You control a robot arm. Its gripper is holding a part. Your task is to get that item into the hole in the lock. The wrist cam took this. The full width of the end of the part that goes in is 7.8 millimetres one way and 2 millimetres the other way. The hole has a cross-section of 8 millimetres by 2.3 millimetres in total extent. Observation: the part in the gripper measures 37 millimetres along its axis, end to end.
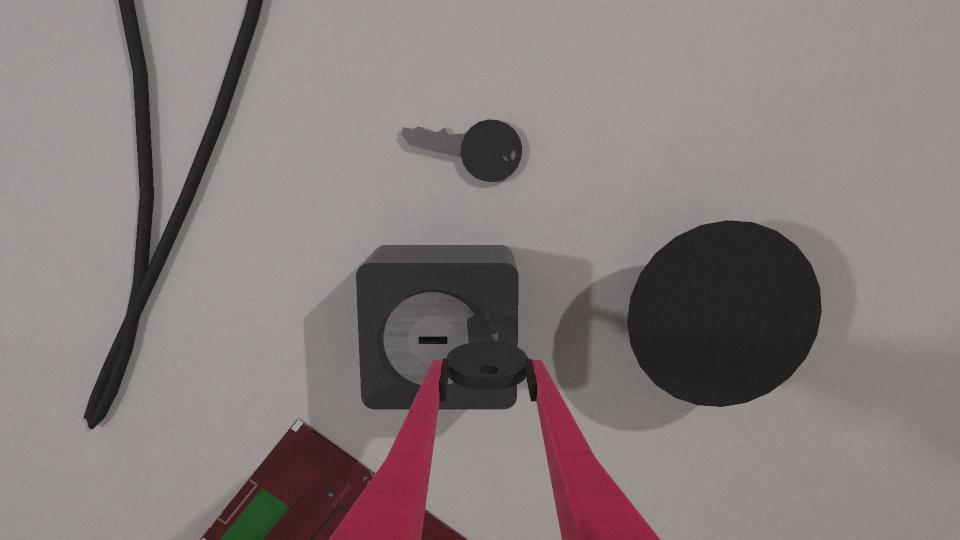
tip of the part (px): (480, 318)
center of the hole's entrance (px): (432, 340)
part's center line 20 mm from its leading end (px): (484, 349)
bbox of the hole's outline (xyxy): [418, 336, 447, 344]
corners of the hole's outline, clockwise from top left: (418, 336), (447, 336), (447, 344), (418, 344)
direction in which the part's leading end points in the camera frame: [-0.06, -0.31, 0.95]
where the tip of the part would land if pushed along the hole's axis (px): (480, 316)
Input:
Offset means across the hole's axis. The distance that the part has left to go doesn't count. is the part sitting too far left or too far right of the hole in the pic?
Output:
too far right
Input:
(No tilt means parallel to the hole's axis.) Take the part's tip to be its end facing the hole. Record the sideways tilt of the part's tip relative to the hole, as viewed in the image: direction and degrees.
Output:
Left, 4°
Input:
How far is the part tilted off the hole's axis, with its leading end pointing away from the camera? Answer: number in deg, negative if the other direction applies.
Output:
-6
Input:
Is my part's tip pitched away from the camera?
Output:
No.
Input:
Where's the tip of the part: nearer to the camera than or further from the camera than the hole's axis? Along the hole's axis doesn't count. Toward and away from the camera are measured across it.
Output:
nearer
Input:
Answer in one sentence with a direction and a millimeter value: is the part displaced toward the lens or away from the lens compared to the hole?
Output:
It is displaced 8.5 mm toward the lens.
